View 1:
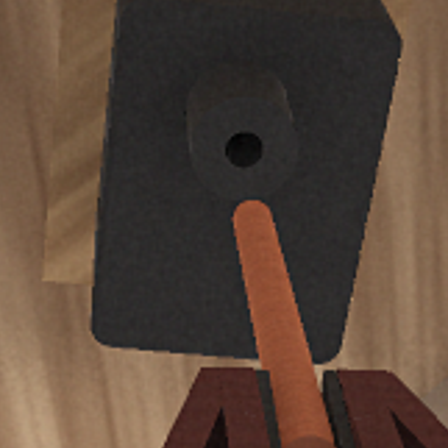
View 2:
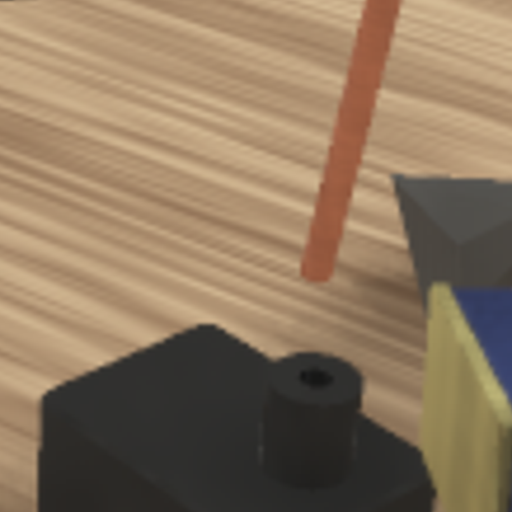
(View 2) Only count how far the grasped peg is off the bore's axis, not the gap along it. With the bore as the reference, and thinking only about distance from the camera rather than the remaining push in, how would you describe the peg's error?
Further from the camera than the target
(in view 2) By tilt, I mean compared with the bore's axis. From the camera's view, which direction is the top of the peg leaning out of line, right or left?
Right
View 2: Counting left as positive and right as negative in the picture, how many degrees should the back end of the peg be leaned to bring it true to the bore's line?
5.8°
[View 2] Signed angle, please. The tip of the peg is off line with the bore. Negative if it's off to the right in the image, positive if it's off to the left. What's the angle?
5.8°
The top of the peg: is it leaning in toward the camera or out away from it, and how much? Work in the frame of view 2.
In toward the camera, 3.4 degrees
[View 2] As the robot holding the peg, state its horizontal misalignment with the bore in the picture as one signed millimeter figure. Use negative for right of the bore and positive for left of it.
+1.8 mm
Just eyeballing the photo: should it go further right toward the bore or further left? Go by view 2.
It should go further right.
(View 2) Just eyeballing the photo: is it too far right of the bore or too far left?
It's too far left.
